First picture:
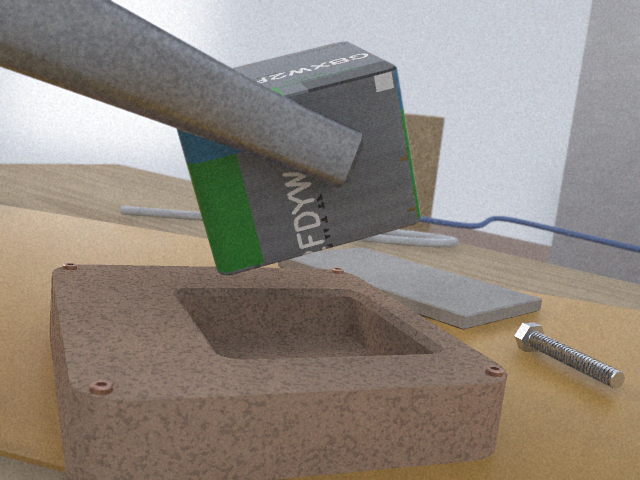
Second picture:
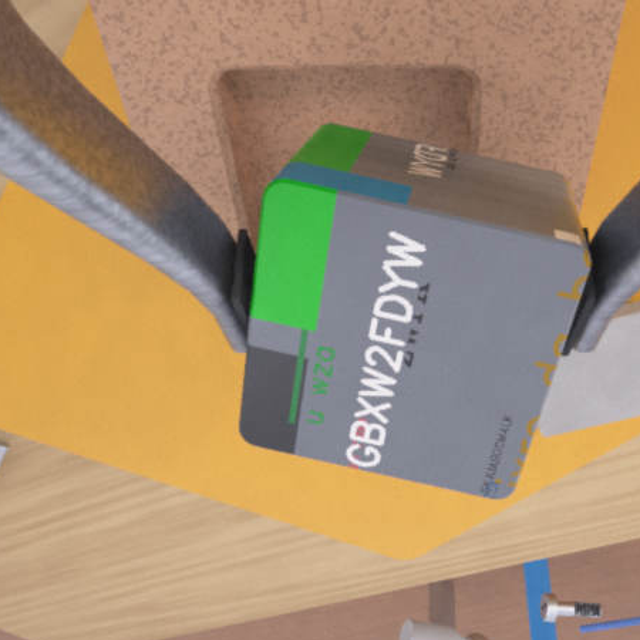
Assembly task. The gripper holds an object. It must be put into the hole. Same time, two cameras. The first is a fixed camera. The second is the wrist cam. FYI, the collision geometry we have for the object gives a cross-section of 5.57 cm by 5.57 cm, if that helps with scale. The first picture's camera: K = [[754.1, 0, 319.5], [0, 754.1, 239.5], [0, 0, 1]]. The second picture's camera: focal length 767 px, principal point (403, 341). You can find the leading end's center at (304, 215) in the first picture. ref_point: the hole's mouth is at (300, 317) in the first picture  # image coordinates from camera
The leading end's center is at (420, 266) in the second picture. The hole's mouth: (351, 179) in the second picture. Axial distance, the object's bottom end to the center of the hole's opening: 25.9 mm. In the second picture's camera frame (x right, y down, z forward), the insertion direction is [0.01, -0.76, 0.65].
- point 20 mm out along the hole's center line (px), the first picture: (307, 247)
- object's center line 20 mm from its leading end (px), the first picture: (289, 150)
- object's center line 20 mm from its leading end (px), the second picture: (411, 304)
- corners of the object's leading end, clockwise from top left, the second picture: (319, 122), (572, 177), (506, 391), (289, 342)
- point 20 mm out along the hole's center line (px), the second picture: (347, 234)
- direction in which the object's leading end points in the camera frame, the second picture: [0.11, -0.47, 0.87]
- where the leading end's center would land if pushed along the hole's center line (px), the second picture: (419, 193)
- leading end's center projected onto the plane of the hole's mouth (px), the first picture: (295, 300)

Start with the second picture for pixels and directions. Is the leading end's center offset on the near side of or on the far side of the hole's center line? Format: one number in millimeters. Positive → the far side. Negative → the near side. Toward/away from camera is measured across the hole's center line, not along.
+3.6

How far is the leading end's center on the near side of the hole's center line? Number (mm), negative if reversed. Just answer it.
-3.6

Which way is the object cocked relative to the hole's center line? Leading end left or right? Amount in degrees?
7° right

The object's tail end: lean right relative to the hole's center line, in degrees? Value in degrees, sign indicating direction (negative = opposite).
-7

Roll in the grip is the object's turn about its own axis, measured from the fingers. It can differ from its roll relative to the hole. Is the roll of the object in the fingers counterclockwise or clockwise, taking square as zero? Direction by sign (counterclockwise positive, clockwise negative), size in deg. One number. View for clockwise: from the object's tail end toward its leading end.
-11

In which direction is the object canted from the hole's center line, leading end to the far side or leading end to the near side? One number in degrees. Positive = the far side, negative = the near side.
+21

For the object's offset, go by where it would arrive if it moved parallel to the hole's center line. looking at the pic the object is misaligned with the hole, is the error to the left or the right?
to the right

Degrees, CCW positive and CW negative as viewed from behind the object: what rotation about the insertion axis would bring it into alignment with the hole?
10°

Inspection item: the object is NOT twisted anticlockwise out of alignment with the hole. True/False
True

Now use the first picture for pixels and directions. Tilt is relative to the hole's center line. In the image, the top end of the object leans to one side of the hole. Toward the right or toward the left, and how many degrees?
Toward the left, 17°

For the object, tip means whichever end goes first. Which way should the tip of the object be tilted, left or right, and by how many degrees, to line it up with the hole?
Left, 17 degrees
